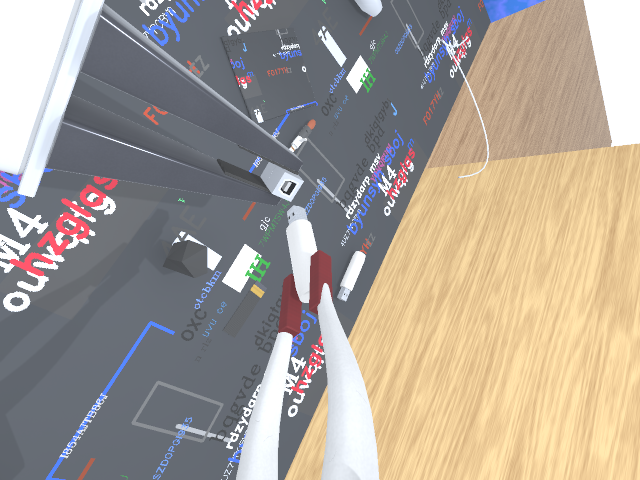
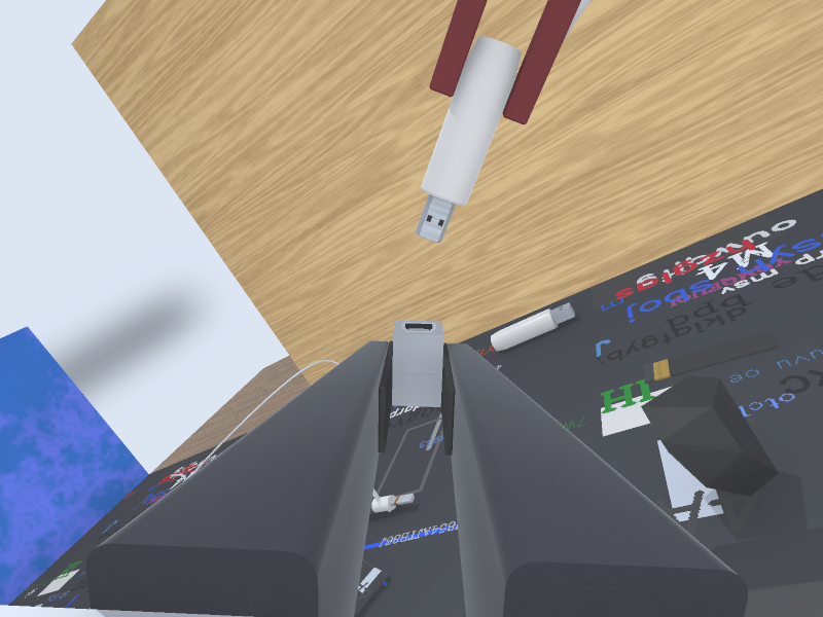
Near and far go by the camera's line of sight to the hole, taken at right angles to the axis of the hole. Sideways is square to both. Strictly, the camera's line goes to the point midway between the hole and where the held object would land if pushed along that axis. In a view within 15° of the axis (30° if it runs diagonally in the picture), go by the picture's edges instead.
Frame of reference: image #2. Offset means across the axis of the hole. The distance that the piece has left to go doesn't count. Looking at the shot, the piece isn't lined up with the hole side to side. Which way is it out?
Right

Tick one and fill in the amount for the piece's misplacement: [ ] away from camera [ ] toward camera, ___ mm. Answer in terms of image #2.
Toward camera, 6.8 mm

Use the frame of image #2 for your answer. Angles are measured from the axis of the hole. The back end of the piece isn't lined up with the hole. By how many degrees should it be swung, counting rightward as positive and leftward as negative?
-18°

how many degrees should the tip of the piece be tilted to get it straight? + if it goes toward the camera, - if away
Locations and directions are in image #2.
+3°

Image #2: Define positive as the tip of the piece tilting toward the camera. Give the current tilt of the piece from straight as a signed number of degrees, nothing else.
-3

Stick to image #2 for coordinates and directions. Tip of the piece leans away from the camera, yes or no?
Yes
